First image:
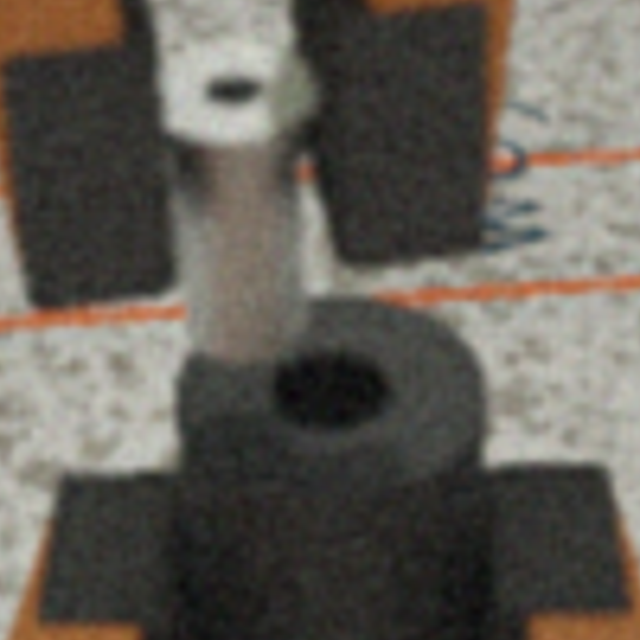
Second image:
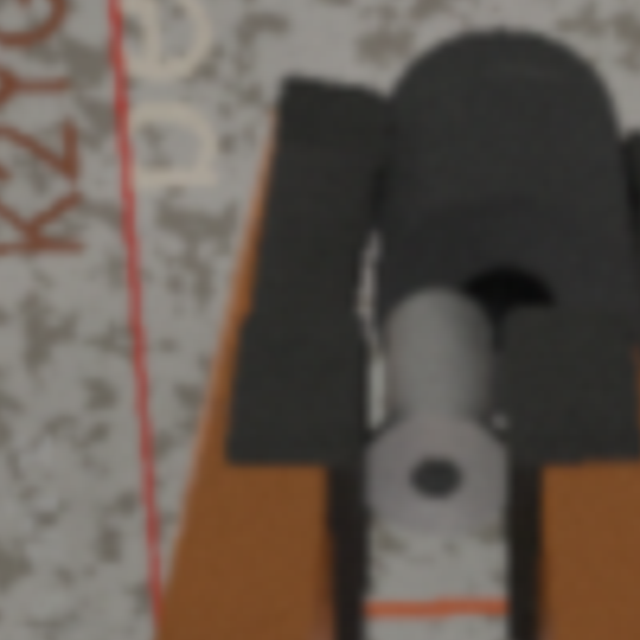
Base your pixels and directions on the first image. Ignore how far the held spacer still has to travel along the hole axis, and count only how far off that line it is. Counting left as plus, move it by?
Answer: -5.2 mm
